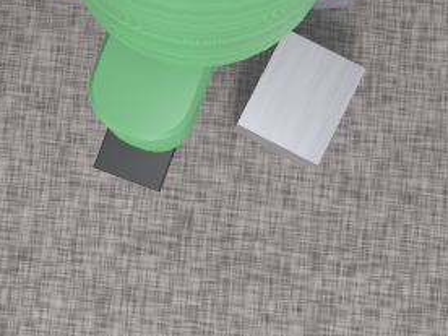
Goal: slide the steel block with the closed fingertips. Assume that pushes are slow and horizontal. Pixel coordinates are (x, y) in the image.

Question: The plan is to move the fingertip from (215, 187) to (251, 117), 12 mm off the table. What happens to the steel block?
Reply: It slides, and turns clockwise by about 15° (seen from above).

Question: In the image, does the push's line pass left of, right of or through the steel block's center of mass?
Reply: Left of it

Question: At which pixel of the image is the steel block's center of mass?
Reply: (296, 101)

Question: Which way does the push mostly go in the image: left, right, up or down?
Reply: up
